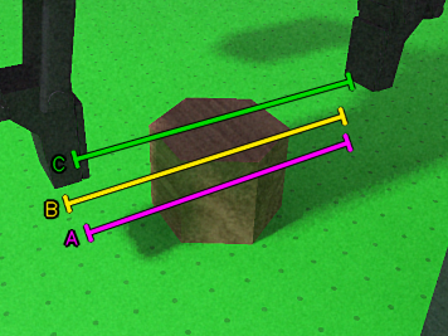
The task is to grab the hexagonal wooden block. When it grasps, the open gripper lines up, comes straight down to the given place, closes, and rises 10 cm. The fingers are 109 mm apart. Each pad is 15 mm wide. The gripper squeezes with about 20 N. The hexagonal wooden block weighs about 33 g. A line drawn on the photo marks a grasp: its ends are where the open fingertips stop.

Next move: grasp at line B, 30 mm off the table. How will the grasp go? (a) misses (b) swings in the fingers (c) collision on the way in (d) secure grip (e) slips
d
